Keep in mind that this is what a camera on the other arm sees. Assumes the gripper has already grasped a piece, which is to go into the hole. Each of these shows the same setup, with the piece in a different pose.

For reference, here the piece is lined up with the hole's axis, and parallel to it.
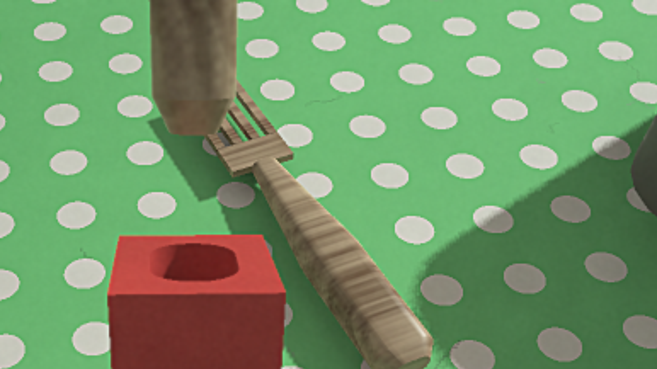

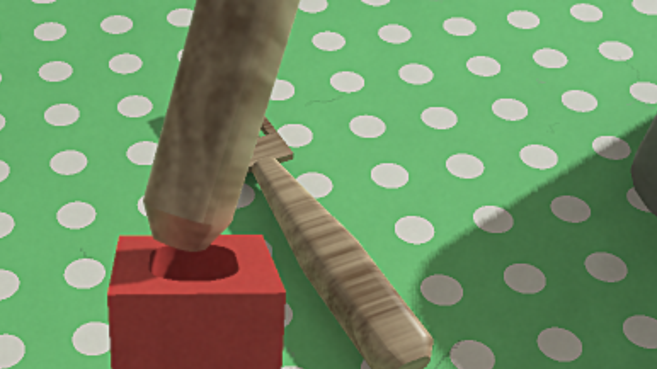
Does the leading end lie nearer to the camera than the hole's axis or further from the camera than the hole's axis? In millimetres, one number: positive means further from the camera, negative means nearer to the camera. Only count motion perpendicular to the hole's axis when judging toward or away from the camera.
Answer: 0.0
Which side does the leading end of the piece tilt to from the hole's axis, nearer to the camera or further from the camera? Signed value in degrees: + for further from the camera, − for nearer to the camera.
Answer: -6.1
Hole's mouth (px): [193, 261]
